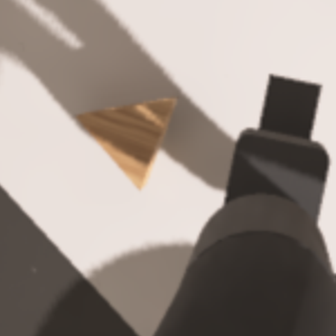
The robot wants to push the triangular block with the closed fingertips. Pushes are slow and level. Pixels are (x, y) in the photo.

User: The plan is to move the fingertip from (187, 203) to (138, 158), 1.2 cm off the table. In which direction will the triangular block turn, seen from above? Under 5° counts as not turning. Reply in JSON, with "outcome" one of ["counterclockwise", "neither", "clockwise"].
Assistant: {"outcome": "clockwise"}
